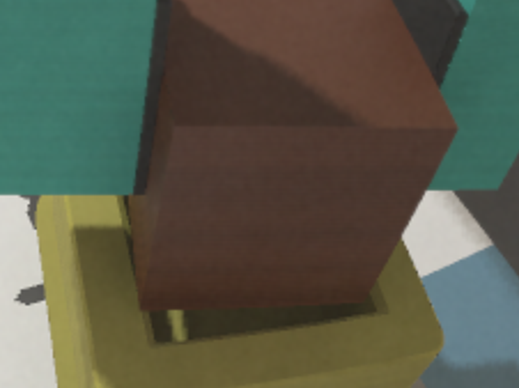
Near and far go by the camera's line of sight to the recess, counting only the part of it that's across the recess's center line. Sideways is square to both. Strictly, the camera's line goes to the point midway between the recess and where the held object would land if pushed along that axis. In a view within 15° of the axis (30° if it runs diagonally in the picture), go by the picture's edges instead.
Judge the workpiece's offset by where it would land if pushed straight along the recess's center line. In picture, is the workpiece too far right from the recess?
No
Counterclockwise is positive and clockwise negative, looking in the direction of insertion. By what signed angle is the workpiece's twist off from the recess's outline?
-6°
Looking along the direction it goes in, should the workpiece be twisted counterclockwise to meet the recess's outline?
Yes.
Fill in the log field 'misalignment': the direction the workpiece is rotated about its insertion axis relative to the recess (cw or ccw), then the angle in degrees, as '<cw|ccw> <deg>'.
cw 6
